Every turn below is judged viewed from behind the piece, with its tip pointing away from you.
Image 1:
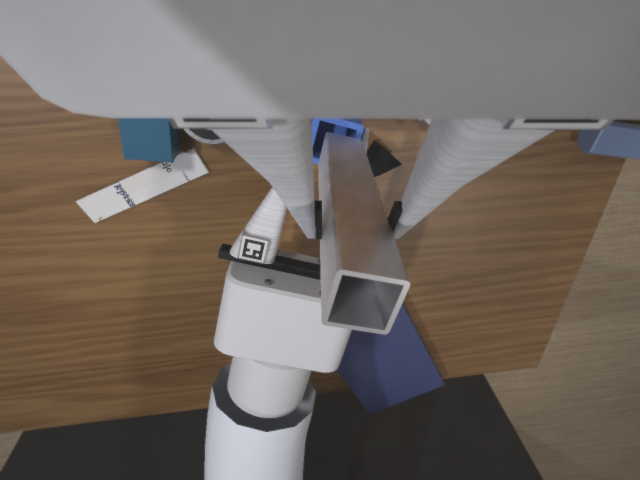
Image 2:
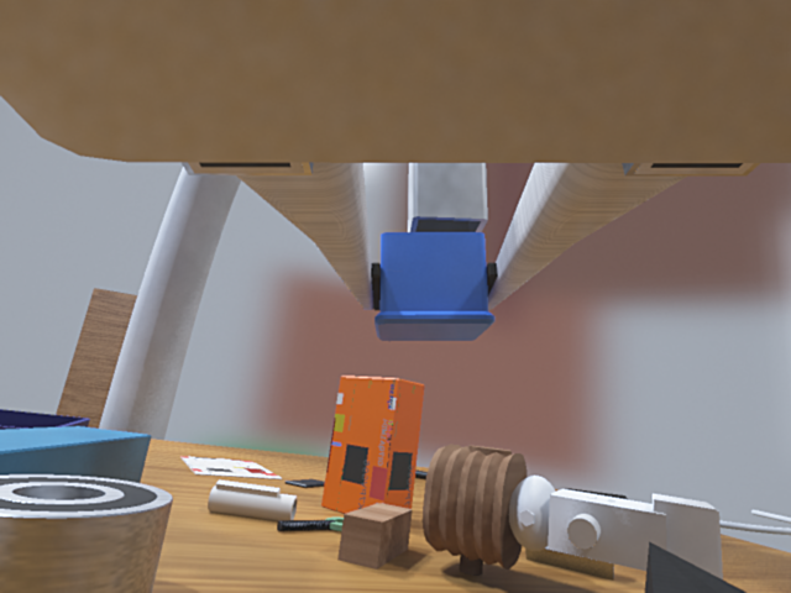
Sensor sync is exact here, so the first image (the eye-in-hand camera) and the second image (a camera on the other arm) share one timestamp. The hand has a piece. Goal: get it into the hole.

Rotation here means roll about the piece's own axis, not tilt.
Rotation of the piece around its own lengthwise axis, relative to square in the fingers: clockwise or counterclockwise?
clockwise
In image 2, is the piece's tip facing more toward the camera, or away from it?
toward
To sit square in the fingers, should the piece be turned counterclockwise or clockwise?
counterclockwise
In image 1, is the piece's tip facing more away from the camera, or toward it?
away
